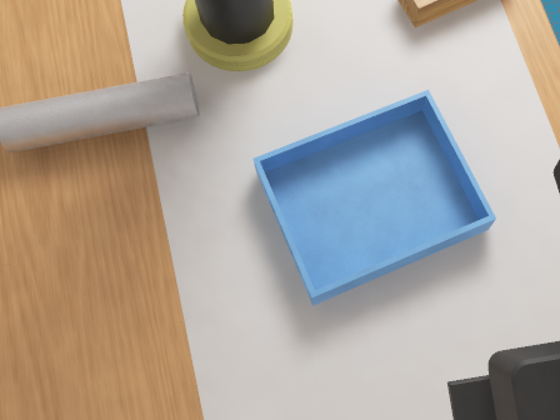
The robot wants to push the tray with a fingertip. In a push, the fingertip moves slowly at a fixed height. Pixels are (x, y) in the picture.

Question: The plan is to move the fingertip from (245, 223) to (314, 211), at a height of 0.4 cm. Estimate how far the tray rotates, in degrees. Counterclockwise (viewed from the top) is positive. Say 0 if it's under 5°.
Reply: 0
